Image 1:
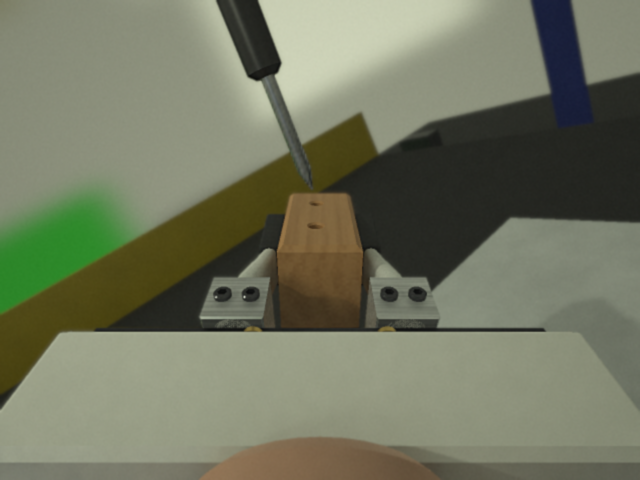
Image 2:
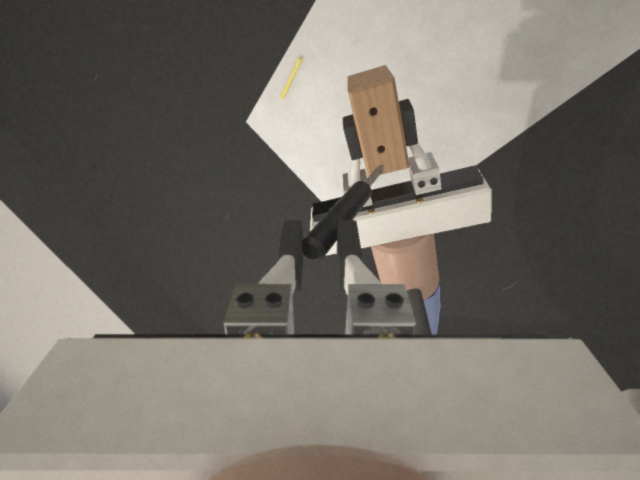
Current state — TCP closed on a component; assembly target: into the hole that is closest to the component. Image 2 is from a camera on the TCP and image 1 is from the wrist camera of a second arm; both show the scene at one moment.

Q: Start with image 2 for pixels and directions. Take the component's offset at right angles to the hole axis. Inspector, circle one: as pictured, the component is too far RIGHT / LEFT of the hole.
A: Left

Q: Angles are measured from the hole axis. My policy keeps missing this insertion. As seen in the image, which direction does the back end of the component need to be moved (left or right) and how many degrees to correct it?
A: Right, 20.8 degrees

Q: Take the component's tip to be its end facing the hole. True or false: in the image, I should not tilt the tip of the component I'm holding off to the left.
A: False

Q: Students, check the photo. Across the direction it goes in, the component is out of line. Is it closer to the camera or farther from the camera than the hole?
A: Farther

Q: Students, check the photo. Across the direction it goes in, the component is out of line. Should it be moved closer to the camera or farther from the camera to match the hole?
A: Closer
